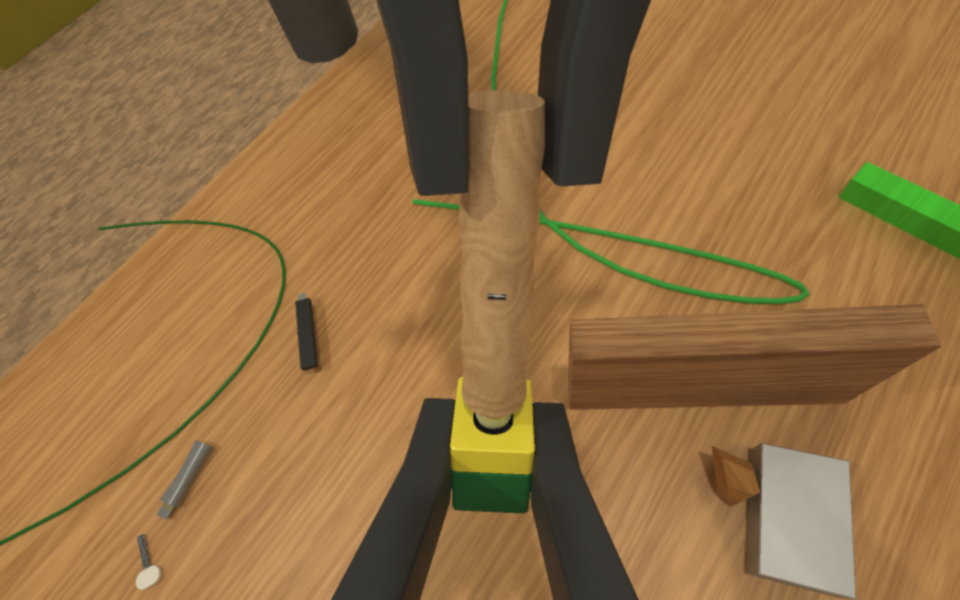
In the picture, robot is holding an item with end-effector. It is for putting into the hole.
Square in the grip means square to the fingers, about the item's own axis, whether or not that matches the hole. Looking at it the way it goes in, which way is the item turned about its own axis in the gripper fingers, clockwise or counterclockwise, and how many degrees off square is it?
15° clockwise
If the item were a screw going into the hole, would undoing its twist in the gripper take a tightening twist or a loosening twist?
It would take a loosening twist of 15 degrees.
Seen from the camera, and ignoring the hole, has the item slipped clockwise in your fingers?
Yes
